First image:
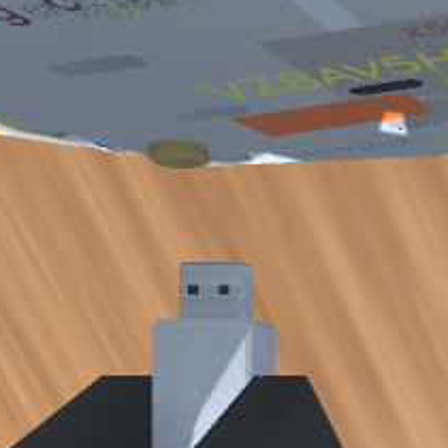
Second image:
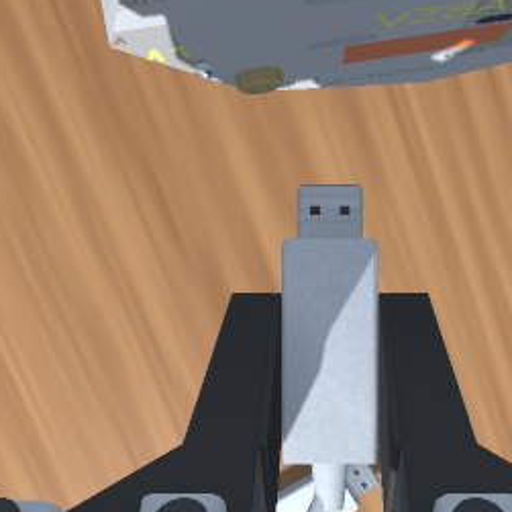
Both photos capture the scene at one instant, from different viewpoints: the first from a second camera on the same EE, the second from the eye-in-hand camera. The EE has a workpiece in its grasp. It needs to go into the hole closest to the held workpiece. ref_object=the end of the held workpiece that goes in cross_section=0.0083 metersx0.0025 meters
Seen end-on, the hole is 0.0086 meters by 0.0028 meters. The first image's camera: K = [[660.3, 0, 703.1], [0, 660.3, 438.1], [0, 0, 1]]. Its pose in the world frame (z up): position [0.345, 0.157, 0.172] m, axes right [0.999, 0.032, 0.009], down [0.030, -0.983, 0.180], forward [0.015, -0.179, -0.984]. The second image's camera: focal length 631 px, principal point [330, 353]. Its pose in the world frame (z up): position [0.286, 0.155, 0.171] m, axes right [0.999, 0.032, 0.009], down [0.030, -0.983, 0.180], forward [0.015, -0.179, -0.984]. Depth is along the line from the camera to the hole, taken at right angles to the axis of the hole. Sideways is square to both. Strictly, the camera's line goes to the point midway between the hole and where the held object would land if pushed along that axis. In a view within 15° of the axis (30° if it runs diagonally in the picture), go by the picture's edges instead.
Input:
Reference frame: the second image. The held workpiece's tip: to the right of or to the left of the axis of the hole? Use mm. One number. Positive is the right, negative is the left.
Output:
-4

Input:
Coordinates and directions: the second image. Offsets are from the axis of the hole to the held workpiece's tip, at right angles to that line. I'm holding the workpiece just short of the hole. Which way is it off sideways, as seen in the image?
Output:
Left.

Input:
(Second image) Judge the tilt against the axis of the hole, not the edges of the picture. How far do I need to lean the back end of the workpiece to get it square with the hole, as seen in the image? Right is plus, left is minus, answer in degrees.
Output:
8°

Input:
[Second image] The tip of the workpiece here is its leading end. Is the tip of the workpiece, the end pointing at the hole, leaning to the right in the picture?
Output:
Yes

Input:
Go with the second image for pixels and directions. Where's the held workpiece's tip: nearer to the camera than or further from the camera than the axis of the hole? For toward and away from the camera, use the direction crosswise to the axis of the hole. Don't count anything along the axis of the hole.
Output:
nearer

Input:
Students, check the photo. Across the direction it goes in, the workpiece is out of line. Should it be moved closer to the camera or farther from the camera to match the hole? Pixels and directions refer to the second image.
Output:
Farther

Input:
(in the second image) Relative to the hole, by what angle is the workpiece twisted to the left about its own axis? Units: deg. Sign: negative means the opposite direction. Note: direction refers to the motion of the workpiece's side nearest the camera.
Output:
0

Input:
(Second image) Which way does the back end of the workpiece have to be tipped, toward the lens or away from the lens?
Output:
Away from the lens

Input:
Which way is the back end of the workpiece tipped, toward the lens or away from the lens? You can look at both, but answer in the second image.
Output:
Toward the lens
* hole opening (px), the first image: [212, 113]
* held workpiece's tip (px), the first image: [216, 264]
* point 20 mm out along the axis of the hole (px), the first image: [257, 286]
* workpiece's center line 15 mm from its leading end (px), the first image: [215, 388]
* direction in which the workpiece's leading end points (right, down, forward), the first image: [0.00, -1.00, 0.01]
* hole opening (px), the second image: [342, 41]
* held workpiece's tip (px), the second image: [330, 186]
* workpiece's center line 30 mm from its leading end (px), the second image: [330, 424]
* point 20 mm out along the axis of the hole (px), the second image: [363, 207]
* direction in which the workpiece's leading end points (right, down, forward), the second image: [0.00, -1.00, 0.01]
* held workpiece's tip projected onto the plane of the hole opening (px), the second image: [310, 45]
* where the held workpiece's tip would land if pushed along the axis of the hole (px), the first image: [176, 117]
